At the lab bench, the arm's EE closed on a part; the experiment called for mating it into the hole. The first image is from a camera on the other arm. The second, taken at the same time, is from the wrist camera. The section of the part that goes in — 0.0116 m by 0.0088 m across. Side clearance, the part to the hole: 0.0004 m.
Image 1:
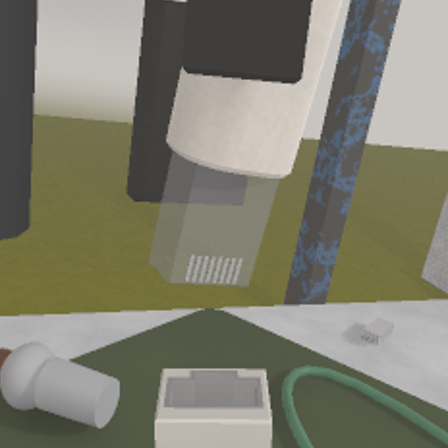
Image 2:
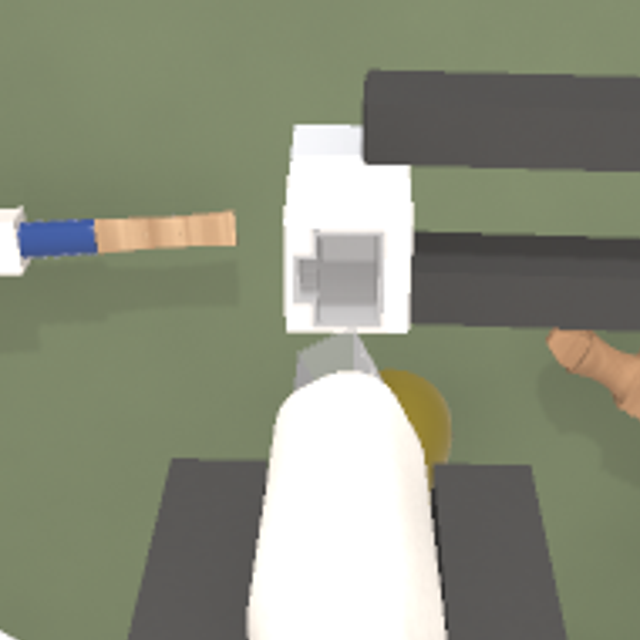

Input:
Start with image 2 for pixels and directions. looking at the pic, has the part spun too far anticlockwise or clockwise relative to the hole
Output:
anticlockwise
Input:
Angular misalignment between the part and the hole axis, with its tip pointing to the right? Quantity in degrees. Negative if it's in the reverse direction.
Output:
0
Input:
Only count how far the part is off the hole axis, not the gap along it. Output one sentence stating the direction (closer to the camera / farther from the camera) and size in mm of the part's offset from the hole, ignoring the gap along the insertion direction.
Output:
The part is 2.2 mm farther from the camera.
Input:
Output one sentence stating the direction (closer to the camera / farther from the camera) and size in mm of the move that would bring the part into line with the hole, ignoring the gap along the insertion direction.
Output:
Move it 2.2 mm closer to the camera.
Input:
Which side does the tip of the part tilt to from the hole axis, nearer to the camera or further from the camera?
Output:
further
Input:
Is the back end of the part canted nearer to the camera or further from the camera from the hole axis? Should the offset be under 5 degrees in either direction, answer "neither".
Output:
nearer
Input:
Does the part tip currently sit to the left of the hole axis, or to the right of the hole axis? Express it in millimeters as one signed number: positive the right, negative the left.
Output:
0.5
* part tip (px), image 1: (198, 275)
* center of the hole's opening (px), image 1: (213, 392)
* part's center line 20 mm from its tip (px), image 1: (238, 118)
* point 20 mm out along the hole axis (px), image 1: (215, 257)
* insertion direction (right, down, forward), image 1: [-0.01, 0.88, 0.47]
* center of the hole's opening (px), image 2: (347, 280)
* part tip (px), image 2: (350, 382)
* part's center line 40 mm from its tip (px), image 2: (349, 584)
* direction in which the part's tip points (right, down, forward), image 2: [0.01, -0.30, 0.95]
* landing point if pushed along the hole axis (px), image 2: (351, 295)
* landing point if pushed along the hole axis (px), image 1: (198, 393)
